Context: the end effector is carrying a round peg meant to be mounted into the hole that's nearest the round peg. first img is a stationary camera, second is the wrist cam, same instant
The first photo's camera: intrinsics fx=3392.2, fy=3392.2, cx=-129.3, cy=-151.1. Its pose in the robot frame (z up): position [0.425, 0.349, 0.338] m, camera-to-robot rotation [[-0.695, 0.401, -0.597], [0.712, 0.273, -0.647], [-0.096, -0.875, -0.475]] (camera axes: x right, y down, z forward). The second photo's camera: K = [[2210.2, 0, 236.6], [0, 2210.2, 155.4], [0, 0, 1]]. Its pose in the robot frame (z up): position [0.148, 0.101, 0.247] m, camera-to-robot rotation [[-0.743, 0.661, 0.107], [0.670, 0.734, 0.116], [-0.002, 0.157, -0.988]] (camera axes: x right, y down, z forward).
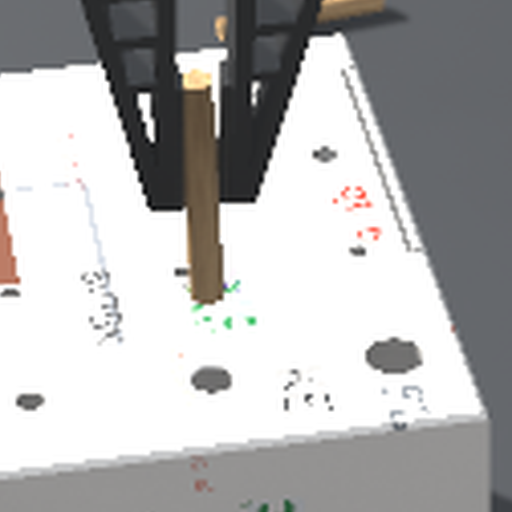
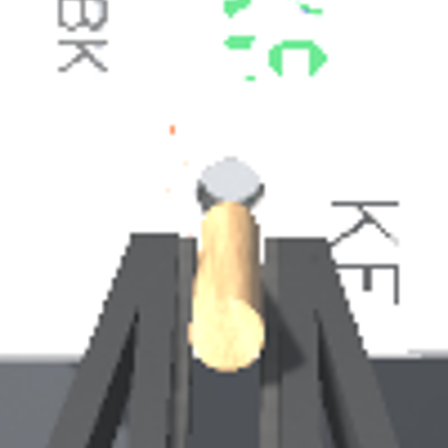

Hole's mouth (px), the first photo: (212, 378)
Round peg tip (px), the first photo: (207, 294)
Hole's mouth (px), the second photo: (231, 194)
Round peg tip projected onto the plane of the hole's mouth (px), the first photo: (212, 380)
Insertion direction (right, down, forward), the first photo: [0.10, 0.87, 0.48]
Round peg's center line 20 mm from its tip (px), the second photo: (228, 291)
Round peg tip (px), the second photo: (229, 231)
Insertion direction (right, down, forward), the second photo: [0.00, -0.16, 0.99]
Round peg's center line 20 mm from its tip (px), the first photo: (199, 159)
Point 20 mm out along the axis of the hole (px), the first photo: (204, 247)
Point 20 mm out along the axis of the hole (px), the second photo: (229, 244)
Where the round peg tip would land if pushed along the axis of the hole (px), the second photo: (230, 199)
